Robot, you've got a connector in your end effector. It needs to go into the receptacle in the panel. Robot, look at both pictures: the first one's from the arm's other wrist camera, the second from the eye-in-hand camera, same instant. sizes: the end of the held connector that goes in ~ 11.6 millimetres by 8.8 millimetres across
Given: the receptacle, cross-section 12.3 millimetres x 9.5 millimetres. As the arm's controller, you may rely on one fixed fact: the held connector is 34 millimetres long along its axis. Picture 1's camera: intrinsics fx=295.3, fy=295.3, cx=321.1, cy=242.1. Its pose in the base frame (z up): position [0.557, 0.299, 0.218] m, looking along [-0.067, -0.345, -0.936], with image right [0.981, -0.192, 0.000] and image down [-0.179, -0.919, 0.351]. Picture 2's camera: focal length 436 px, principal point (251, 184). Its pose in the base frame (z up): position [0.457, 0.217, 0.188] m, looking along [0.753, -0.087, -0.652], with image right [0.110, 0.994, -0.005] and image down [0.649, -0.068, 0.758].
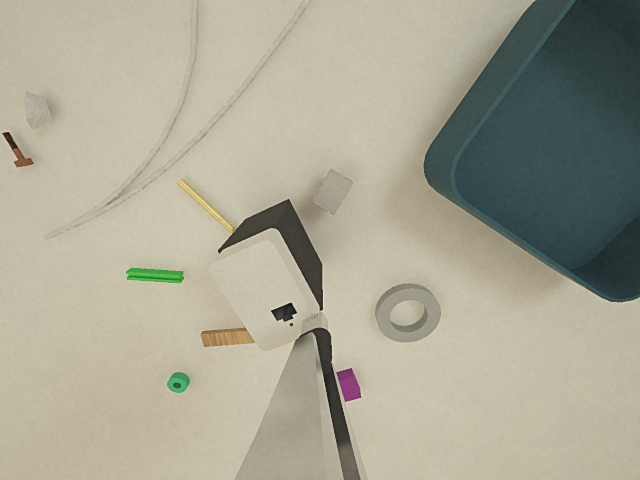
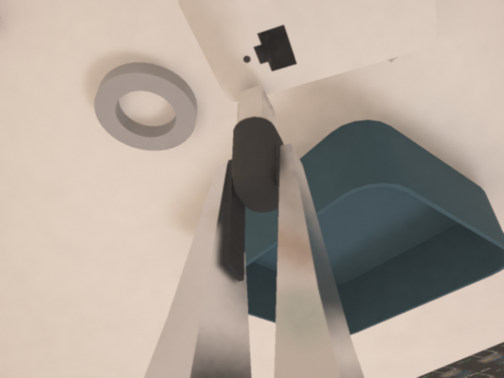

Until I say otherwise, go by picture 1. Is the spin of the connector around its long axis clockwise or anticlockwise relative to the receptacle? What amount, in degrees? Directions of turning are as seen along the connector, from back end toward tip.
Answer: anticlockwise, 4°

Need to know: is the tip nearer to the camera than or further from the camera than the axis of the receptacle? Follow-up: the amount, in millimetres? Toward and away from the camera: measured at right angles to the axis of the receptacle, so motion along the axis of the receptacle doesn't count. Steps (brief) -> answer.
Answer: Picture 1: tip at (315, 320), receptacle at (284, 311)
Picture 2: tip at (258, 102), receptacle at (277, 49)
Let g be the gap along the axis, d the offset away from picture 1's camera, and s the offset to the right in picture 1
s ≈ 16.6 mm
In picture 1 it looks 1.2 mm out along the axis: 0.57 g + 0.82 d - 0.08 s = 1.2
In picture 2 it looks 14.3 mm out along the axis: 0.53 g - 0.26 d + 0.81 s = 14.3
Solving: g = 2.3 mm, d = 1.5 mm
=> further, 1.5 mm

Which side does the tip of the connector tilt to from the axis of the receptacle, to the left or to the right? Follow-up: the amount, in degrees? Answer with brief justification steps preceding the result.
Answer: Tip at (315, 320)
10 mm back along its center line: (314, 332)
If it were straight, that would be at (314, 332)
The difference has a component of 0.0 px to the right
At about 2.04 px/mm, that's 0.0 / 2.04 = 0.0 mm
Its back end leans asin(0.0 / 10) = 0° that way
=> 0°

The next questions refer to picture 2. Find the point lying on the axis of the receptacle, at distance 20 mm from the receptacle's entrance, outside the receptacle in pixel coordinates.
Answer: (280, 96)

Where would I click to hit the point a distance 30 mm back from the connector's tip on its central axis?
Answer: (259, 181)

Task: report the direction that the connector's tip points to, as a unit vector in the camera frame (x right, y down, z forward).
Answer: [0.01, -0.76, 0.65]

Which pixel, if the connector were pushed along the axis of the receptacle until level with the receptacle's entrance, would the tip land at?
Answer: (258, 97)

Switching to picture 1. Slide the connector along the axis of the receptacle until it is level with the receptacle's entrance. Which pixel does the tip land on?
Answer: (315, 317)

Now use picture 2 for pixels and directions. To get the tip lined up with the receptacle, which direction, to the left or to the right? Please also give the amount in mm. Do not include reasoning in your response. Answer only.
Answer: right, 5.7 mm

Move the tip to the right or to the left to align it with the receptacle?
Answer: right
